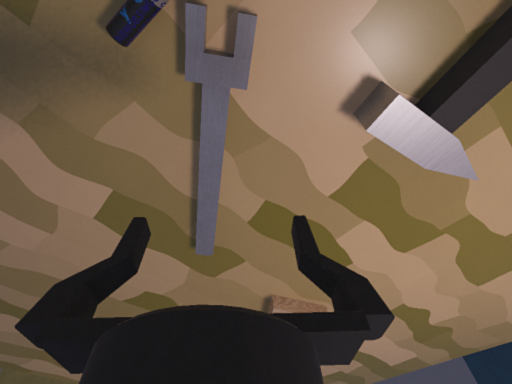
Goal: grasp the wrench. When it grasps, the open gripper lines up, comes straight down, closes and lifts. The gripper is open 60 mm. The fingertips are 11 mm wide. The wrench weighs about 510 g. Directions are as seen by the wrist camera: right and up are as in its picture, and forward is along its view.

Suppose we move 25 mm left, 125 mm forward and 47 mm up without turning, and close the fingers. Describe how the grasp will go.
It's held firmly, and lifts cleanly.
